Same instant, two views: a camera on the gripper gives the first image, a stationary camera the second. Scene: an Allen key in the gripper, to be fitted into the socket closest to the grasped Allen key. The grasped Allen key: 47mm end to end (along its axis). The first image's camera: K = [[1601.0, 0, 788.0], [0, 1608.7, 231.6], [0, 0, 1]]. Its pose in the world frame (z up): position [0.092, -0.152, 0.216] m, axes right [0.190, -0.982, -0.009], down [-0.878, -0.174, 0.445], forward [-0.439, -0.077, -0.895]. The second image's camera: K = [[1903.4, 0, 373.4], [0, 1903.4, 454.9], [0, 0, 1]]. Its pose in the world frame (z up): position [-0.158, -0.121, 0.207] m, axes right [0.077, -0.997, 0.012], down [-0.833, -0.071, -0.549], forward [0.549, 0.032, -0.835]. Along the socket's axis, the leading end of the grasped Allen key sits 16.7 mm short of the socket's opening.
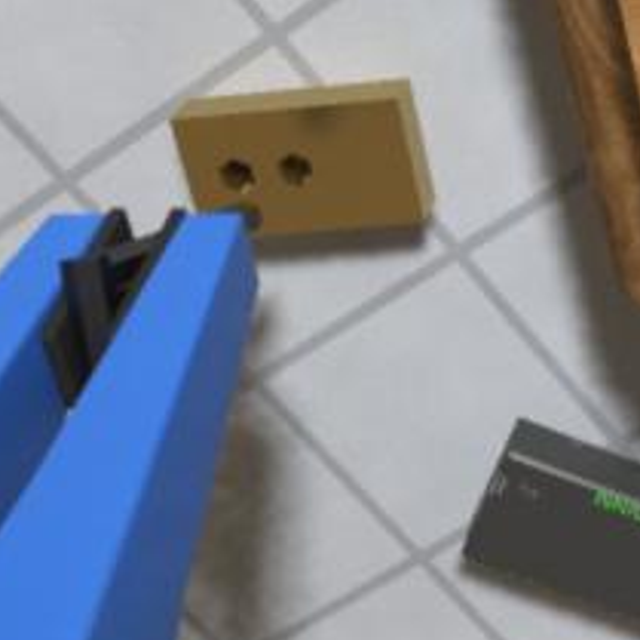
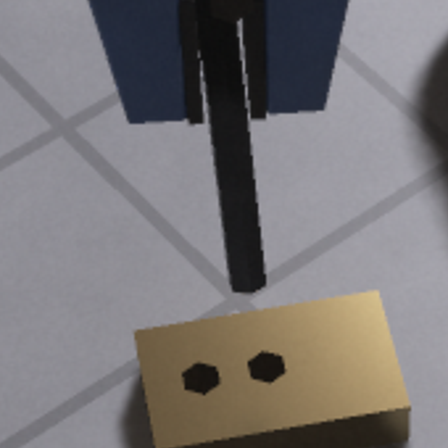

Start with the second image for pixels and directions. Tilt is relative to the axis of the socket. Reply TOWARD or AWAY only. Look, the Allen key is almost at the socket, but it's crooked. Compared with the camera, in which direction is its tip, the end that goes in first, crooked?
TOWARD
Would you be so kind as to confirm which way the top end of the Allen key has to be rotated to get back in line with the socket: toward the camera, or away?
Toward
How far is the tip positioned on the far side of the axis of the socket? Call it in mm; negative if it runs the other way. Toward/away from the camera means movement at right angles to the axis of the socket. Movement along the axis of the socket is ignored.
0.4
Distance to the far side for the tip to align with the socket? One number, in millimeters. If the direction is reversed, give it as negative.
-0.4
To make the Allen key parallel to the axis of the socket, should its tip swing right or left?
left
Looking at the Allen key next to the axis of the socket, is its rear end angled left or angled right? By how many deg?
2° left
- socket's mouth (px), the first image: (295,170)
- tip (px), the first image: (246,218)
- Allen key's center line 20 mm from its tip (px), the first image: (184,242)
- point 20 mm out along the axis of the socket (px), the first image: (252,233)
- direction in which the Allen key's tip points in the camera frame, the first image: [0.04, -0.15, 0.99]
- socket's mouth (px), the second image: (266,367)
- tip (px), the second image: (247,284)
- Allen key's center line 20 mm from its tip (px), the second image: (230,141)
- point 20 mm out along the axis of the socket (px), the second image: (260,269)
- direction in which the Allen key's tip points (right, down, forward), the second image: [0.06, 0.77, 0.63]
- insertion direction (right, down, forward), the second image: [-0.01, 0.55, 0.84]
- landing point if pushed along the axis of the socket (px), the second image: (253,365)
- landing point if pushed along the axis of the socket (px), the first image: (283,167)
